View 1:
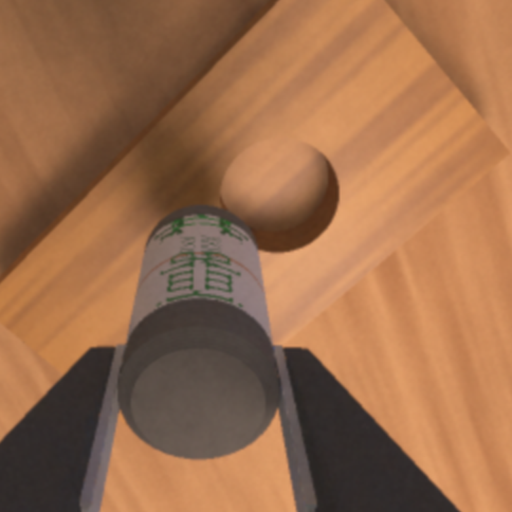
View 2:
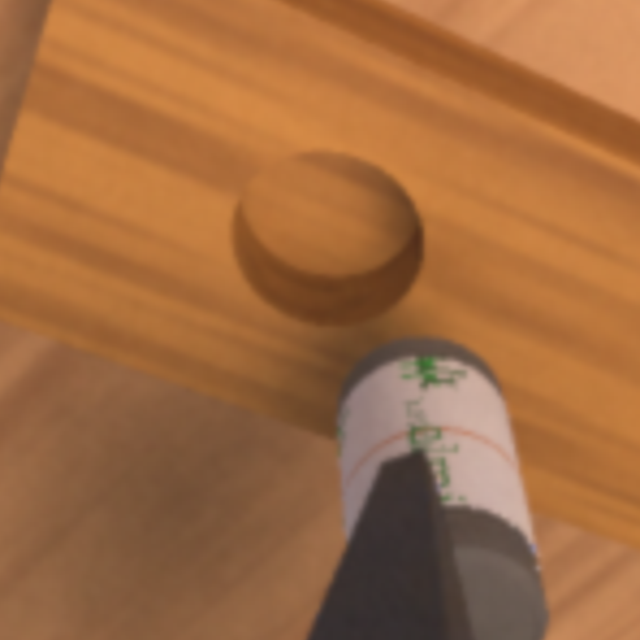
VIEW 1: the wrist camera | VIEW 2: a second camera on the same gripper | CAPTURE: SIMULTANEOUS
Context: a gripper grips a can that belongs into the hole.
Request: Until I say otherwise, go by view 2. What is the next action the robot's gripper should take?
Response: Tilt the can's back end 4 degrees left, pivoting on its leading end. Shift the can 12.1 mm left and 12.6 mm to the near side. Then slide it straight in.
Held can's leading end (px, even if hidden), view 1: (201, 254)
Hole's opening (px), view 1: (279, 197)
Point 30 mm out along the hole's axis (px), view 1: (298, 247)
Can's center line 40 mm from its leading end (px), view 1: (198, 375)
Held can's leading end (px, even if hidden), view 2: (419, 401)
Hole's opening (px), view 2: (328, 242)
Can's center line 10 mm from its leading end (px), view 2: (425, 445)
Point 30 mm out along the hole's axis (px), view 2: (321, 365)
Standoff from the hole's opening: 17.6 mm
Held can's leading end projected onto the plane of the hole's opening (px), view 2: (418, 331)
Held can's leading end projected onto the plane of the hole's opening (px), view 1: (201, 224)

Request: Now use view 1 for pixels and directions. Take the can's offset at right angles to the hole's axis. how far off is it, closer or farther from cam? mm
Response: farther, 2.9 mm

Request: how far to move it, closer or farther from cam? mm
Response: closer, 2.9 mm
